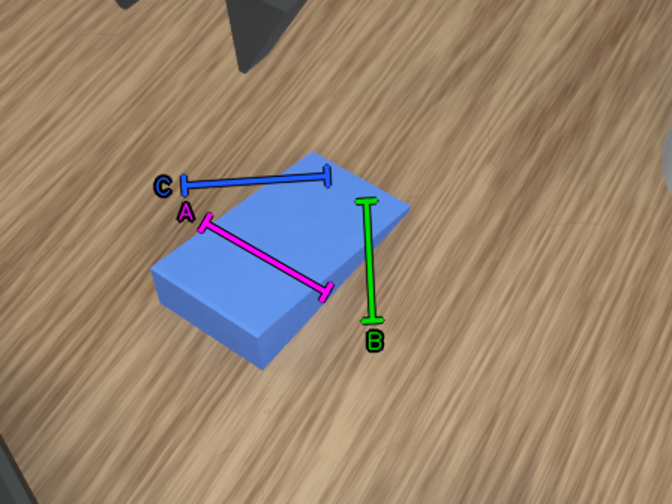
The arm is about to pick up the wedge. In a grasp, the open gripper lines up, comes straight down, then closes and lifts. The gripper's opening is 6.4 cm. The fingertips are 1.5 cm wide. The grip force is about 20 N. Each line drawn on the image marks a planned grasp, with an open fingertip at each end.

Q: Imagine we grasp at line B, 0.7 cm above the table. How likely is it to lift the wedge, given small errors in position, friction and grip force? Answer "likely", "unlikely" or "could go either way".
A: unlikely
